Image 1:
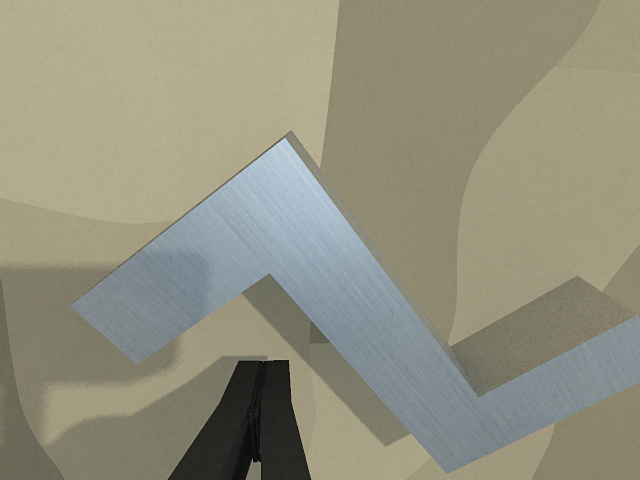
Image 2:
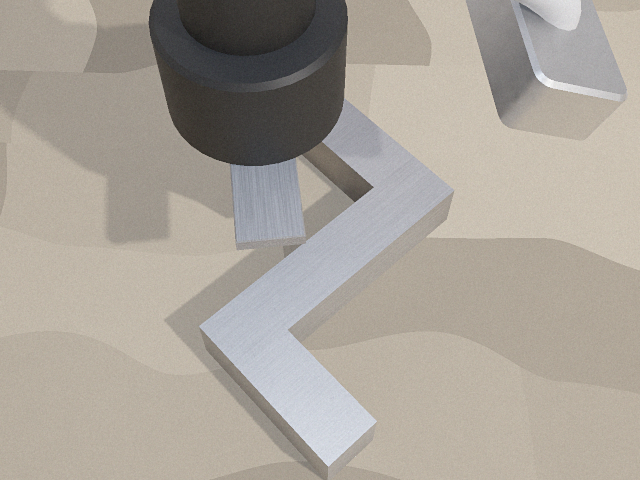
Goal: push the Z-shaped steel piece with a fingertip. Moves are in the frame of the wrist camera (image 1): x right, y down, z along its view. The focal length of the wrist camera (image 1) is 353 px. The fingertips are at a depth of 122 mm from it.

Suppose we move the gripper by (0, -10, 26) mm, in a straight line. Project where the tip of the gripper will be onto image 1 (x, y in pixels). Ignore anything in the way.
(274, 333)

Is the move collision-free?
No.

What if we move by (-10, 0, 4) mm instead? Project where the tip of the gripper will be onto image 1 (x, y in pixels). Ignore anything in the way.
(240, 378)
